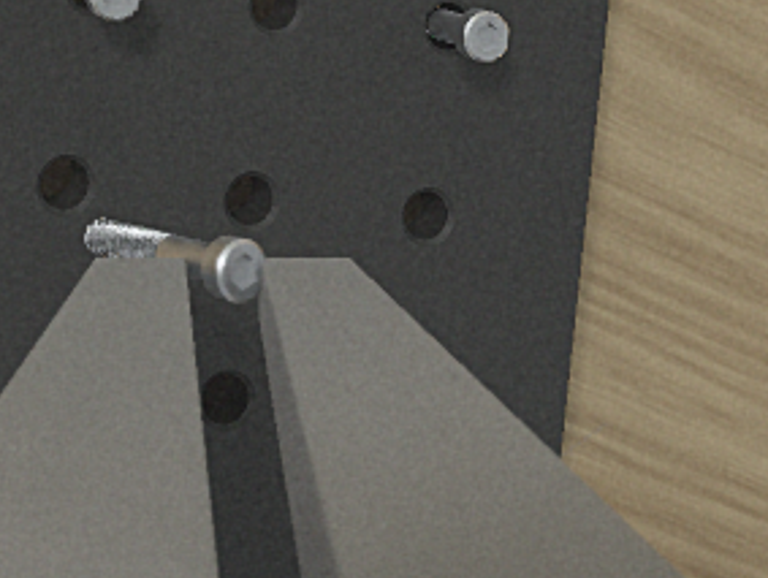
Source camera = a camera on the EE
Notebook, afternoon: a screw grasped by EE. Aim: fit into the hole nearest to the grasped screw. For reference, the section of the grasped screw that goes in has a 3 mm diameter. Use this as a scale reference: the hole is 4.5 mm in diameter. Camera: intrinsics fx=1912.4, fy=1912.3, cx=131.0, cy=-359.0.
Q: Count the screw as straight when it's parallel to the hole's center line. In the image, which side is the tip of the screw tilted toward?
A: Left
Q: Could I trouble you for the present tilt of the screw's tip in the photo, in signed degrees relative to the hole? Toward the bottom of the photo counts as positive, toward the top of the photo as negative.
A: +4°
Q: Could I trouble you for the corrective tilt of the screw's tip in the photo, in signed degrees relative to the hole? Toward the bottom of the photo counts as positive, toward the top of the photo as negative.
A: -4°
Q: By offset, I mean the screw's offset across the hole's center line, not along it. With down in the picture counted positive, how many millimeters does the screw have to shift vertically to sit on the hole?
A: -1.9 mm
